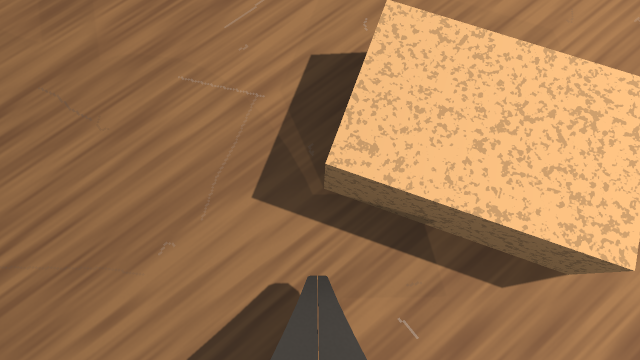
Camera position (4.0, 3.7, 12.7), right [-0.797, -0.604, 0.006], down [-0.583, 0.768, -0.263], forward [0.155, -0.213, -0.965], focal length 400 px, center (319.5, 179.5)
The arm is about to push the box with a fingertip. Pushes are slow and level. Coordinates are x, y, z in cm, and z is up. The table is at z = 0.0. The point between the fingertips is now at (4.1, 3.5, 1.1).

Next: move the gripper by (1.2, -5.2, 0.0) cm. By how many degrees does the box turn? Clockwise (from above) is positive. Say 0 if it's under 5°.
24

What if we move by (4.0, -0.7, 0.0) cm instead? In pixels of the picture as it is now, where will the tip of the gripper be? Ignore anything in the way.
(225, 178)
